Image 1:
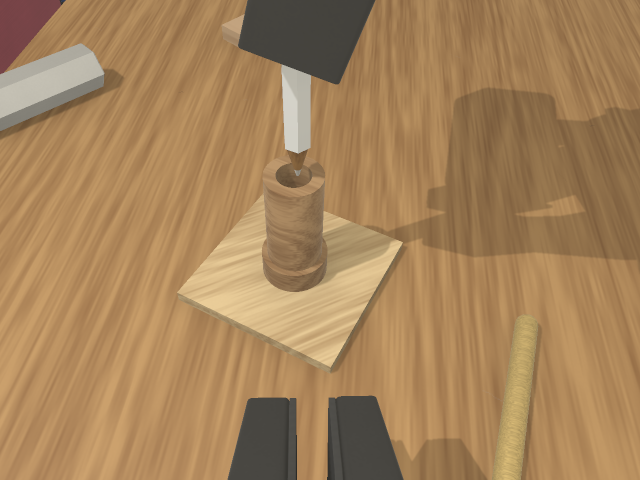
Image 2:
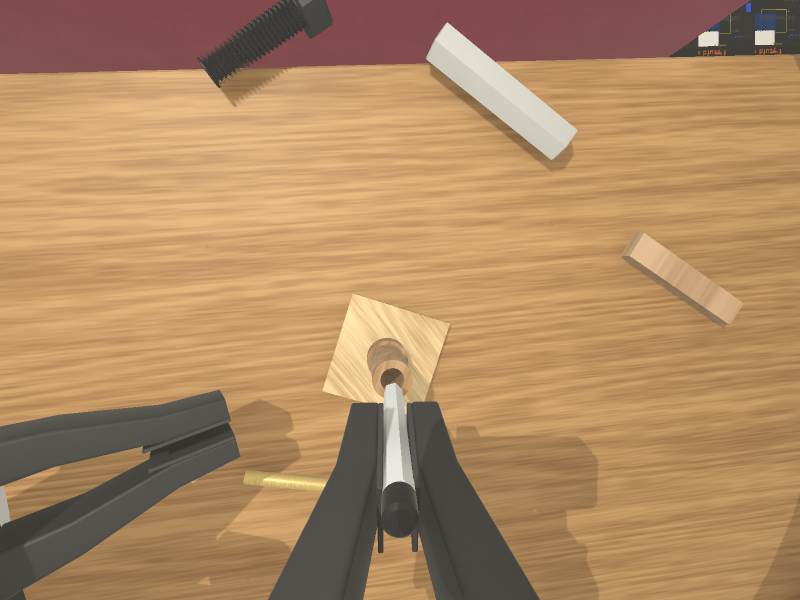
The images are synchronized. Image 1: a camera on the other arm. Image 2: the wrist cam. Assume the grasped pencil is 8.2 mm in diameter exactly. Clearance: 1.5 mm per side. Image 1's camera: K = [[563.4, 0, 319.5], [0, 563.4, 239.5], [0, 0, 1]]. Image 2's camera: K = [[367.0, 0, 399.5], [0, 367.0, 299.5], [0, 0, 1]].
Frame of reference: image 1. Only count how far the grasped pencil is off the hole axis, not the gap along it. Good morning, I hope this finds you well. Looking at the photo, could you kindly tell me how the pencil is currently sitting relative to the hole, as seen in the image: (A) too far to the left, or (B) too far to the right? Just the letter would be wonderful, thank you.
B
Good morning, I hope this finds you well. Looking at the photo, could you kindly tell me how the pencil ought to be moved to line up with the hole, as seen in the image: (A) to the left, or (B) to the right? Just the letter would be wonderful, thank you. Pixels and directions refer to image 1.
A
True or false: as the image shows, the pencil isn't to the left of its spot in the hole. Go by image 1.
True
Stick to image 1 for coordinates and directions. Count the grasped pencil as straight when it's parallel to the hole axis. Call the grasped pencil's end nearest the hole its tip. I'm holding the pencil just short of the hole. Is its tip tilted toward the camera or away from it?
Away from the camera.
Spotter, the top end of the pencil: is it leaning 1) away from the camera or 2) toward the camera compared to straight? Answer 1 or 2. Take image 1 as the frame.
2
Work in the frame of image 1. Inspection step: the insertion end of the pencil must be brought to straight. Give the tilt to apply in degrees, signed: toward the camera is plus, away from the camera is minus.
3°
